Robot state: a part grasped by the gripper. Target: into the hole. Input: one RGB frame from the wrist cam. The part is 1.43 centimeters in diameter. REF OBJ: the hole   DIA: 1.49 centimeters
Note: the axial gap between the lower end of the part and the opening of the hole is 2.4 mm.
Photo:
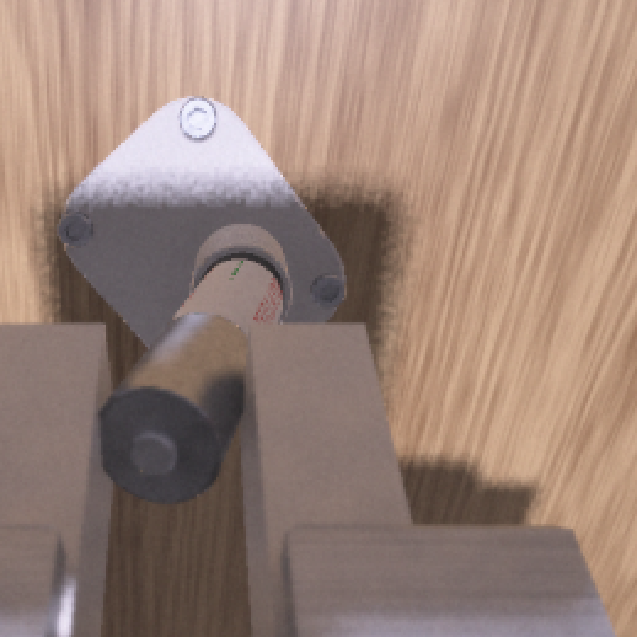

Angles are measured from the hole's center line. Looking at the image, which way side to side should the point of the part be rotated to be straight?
Left
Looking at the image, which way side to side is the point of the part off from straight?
Right
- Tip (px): (240, 301)
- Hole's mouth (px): (240, 296)
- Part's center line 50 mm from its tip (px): (155, 449)
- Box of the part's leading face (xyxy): [198, 258, 283, 341]
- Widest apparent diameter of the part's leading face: 86 px
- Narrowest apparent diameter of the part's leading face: 81 px
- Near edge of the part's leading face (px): (239, 258)
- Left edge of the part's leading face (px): (198, 300)
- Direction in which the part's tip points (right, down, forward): [0.25, -0.47, 0.85]
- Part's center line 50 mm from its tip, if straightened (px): (243, 451)
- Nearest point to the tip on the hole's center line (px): (240, 300)
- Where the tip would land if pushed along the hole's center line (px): (240, 297)
